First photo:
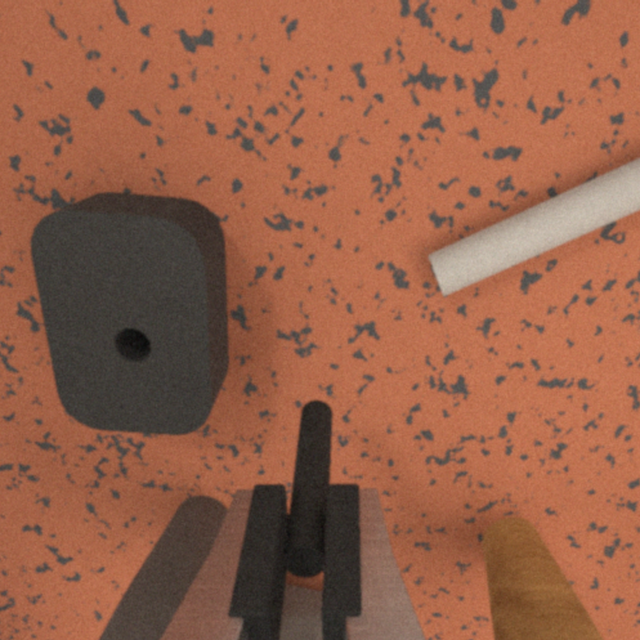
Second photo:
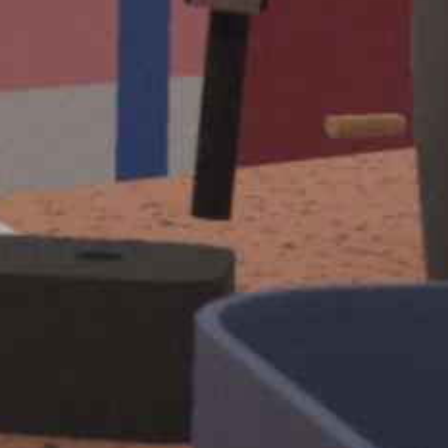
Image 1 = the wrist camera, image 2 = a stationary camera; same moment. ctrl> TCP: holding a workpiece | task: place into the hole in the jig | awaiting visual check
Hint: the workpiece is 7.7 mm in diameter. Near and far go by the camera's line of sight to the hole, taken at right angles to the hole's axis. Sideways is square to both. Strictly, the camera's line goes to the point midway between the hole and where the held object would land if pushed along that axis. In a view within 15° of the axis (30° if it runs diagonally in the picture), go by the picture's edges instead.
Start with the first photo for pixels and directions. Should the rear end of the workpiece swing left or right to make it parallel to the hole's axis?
left
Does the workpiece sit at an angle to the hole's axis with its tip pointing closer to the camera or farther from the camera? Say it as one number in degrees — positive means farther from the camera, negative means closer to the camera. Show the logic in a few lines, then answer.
If it were straight, the workpiece would be seen about 26° from end-on
It's seen about 30° from end-on
Its rear end leans 30 - 26 = 4° farther from the camera, so its tip points closer to the camera
Final answer: -4
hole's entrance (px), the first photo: (132, 345)
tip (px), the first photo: (316, 414)
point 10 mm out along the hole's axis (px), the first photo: (119, 361)
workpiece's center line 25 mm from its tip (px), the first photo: (312, 473)
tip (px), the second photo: (210, 217)
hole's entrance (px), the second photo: (99, 256)
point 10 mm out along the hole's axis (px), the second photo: (100, 197)
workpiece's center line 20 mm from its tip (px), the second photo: (220, 109)
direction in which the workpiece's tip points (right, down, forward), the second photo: [-0.09, 1.00, 0.02]
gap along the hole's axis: 0.4 mm
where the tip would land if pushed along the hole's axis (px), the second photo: (210, 219)
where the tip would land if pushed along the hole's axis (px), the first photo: (316, 413)
